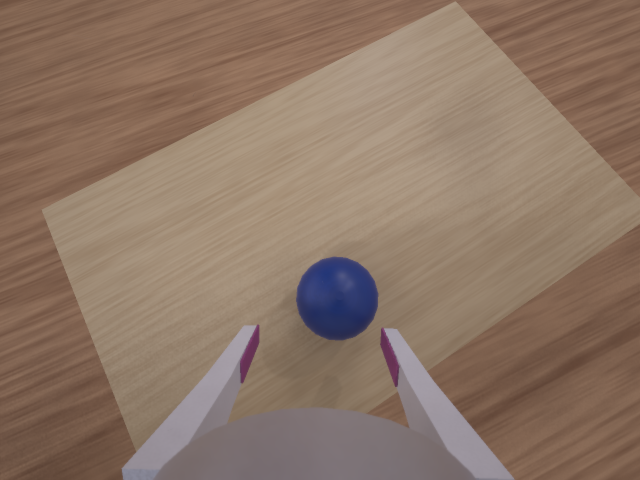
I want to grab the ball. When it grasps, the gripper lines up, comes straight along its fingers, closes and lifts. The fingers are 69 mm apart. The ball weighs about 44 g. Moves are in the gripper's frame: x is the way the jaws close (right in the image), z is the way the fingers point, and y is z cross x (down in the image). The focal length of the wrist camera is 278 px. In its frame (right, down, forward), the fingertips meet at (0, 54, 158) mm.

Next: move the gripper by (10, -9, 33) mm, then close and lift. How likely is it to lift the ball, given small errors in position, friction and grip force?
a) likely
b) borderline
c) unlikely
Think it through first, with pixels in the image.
Open fingertips: (284, 296) and (386, 298)
Their height above the table: 15 mm
Way in: clear.
The fingers overlap it by 36 mm from their tips.
Width at the pads: 51 mm
Once gripped, the pads press on it head-on.
Weight: about 44 g
Center of mass: (337, 297)
The pads can hold that.
Answer: a
